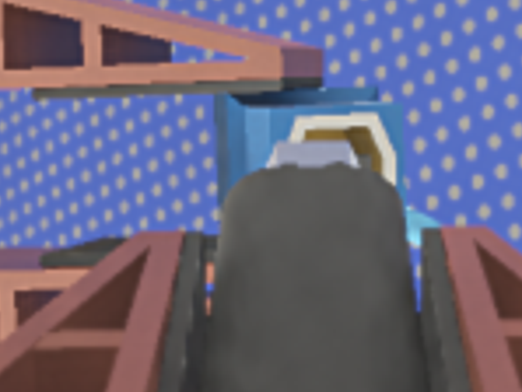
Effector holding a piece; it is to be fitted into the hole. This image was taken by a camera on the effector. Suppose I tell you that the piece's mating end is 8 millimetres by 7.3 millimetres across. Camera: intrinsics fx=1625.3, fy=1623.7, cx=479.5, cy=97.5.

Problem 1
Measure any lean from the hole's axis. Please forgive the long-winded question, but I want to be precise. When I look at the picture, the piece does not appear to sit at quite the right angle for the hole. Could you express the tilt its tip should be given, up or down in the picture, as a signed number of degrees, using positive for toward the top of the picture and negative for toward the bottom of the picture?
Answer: -18°

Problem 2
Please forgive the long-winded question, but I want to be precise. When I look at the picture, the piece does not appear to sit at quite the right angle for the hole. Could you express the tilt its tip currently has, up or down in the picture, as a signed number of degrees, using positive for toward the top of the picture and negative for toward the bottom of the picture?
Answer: +18°

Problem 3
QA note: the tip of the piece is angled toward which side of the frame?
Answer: Right

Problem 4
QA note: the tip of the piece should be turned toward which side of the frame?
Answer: Left

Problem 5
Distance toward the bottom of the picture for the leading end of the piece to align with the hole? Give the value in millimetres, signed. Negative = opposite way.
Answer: -0.3

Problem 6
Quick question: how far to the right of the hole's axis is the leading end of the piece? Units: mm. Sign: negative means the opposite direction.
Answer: -5.9

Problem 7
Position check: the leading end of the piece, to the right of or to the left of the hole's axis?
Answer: Left

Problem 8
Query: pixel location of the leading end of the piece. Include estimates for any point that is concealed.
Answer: (313, 183)

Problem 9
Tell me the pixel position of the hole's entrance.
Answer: (339, 169)

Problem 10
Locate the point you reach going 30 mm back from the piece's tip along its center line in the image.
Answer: (314, 360)

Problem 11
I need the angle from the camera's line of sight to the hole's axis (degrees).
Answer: 13°

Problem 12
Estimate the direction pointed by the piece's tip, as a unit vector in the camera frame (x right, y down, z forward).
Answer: [-0.10, -0.32, 0.94]

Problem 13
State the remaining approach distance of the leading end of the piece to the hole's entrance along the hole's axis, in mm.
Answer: Unclear from nearly end-on: about 6 to 21 mm. A look from the side would help.

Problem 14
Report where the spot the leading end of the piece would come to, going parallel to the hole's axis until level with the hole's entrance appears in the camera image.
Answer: (274, 173)

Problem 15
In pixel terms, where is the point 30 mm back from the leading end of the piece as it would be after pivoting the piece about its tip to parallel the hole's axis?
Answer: (412, 209)
